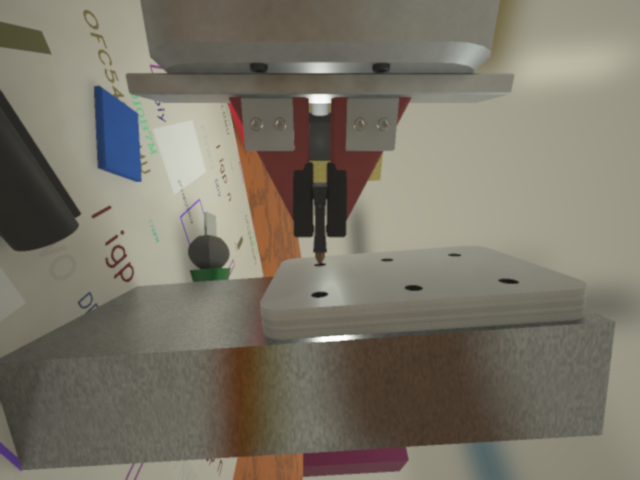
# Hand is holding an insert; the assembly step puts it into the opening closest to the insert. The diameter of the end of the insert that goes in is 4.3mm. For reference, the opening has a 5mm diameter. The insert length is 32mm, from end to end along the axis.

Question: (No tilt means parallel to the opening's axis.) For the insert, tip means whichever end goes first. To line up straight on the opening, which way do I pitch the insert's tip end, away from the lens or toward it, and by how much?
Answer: Toward the lens, 9°
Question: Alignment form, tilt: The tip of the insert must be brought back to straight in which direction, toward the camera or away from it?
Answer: The tip must be brought back 9° toward the camera.
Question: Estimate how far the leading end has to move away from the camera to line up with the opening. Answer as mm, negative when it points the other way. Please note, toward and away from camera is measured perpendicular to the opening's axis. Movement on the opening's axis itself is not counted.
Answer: -1
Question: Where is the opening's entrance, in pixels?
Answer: (320, 264)
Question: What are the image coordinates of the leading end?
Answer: (320, 262)
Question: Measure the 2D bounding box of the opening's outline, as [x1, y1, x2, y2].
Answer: [314, 263, 325, 266]
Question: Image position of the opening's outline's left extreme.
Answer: (314, 265)
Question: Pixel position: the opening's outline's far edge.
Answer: (319, 263)
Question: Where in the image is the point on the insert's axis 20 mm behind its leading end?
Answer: (320, 216)
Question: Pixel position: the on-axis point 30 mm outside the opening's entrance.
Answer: (314, 191)
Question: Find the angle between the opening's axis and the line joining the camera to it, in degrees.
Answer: 75
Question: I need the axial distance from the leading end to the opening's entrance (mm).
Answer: 1
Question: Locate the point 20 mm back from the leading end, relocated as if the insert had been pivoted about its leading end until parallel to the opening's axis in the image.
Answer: (316, 214)
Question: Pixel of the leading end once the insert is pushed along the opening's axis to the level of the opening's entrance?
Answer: (320, 264)
